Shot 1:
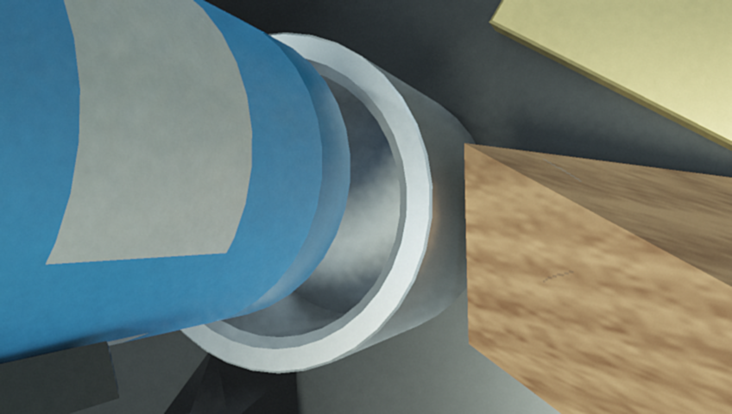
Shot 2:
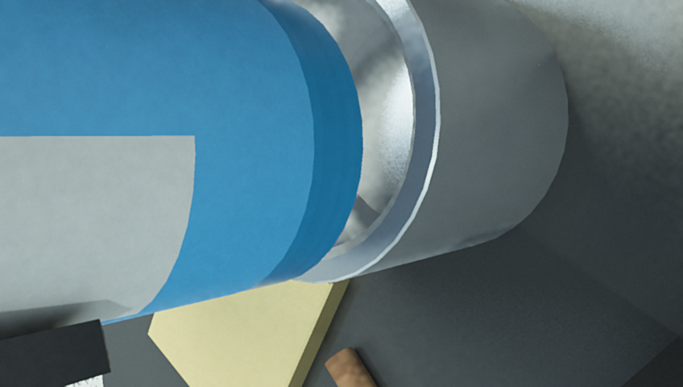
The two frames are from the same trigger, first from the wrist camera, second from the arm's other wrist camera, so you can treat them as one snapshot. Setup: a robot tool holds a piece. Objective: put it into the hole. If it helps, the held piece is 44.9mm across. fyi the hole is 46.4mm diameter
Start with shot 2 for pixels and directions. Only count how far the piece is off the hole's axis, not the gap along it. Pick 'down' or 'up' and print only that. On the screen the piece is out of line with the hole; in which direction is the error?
down
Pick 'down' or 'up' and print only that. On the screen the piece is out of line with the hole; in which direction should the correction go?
up
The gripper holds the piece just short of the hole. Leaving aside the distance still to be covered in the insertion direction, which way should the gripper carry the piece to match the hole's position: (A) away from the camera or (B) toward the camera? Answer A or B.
A
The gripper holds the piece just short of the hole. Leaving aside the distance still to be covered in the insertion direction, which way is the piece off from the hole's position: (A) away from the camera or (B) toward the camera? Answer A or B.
B
